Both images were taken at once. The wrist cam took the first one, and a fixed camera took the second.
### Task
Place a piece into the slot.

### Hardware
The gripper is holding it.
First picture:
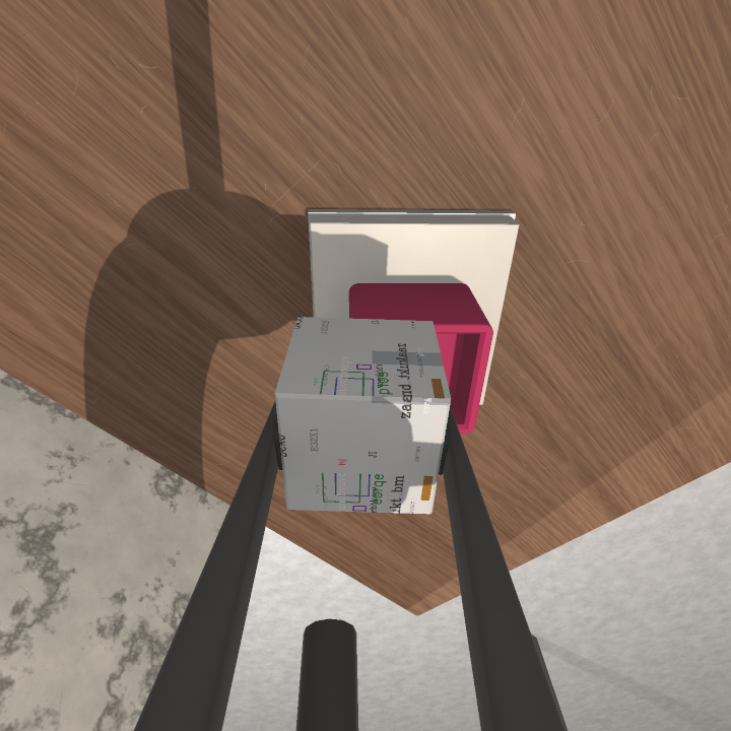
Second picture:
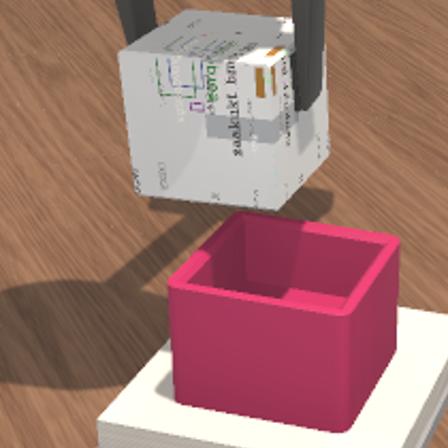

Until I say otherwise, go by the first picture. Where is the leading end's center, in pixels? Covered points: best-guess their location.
(363, 373)

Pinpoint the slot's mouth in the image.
(417, 384)

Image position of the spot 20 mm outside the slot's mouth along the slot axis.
(423, 412)

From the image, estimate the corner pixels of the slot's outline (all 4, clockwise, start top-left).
(361, 336), (481, 335), (464, 426), (360, 427)

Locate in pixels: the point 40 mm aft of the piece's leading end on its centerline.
(361, 443)

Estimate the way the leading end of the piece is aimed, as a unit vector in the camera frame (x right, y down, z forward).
[0.01, -0.55, 0.83]

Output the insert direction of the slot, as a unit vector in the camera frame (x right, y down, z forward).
[-0.04, -0.55, 0.84]

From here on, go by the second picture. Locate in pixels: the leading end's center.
(236, 175)

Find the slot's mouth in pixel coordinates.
(288, 259)

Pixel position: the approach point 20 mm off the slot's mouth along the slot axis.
(287, 202)

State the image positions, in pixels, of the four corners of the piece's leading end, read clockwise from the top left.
(139, 195), (199, 144), (326, 157), (276, 211)

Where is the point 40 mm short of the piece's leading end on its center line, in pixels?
(226, 59)

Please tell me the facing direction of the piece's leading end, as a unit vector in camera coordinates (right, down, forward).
[-0.02, 0.86, 0.51]

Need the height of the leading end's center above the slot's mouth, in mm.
17.9 mm

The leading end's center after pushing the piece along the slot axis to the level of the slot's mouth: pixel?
(237, 224)

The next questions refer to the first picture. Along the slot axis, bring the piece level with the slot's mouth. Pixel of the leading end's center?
(362, 349)

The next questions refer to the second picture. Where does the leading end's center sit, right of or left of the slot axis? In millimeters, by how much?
Left, 16.5 mm

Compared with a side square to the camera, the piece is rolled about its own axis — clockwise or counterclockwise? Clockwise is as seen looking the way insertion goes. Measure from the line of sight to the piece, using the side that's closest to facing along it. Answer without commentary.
Clockwise

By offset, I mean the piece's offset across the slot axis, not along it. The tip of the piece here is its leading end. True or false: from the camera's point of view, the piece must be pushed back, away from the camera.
False

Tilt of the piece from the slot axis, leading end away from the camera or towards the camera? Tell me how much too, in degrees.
Towards, 1°

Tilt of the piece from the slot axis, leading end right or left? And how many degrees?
Right, 3°
